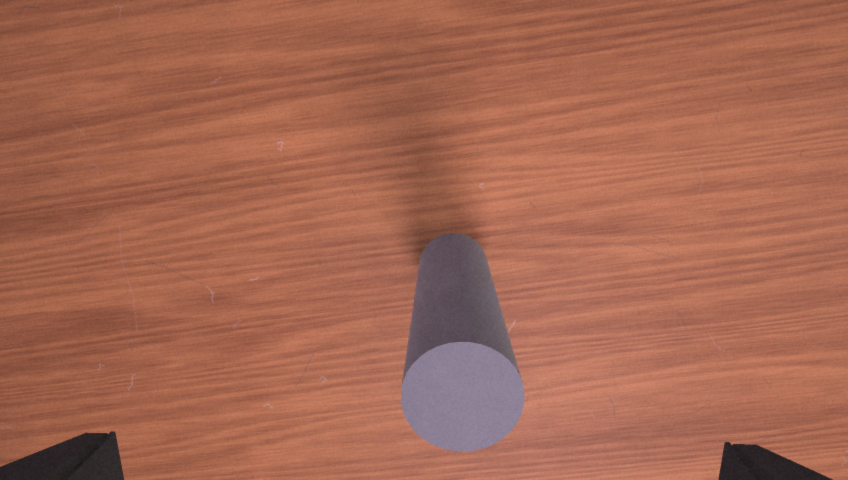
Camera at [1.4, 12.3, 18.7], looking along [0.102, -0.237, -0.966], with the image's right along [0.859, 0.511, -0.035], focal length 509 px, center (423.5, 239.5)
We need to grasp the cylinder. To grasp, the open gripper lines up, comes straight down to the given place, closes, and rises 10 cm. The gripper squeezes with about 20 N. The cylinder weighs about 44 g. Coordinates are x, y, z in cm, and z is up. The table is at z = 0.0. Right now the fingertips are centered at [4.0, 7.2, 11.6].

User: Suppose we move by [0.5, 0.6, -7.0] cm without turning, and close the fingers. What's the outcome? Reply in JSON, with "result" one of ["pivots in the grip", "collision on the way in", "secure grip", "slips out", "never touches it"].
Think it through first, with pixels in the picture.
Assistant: Open fingertips: [285, 294] and [619, 296]
Their height above the table: 4.7 cm
Way in: clear.
The fingers overlap it by 4.5 cm from their tips.
Width at the pads: 2.5 cm
Once gripped, the pads press on it head-on.
Weight: about 44 g
Center of mass: [456, 312], 0.6 cm horizontally from the middle of where it's gripped
The pads can hold that.
Answer: {"result": "secure grip"}
